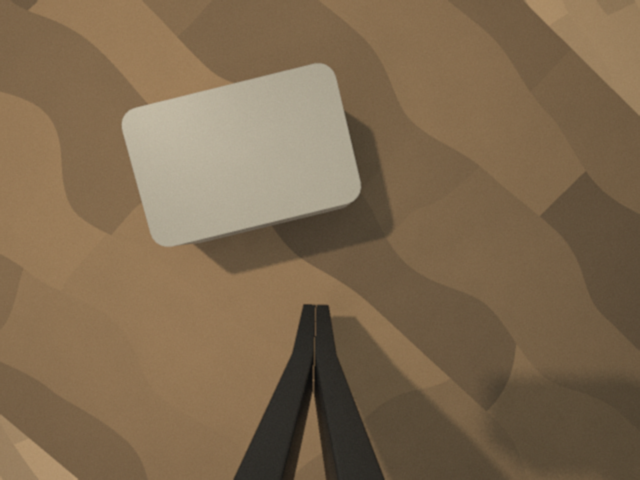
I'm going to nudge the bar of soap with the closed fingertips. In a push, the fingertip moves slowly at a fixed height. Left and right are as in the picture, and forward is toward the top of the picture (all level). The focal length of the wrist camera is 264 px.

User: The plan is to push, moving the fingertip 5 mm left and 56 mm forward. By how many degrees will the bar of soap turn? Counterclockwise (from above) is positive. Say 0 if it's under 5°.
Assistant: 20

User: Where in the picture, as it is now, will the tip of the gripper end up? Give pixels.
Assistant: [303, 187]

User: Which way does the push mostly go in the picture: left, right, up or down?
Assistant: up
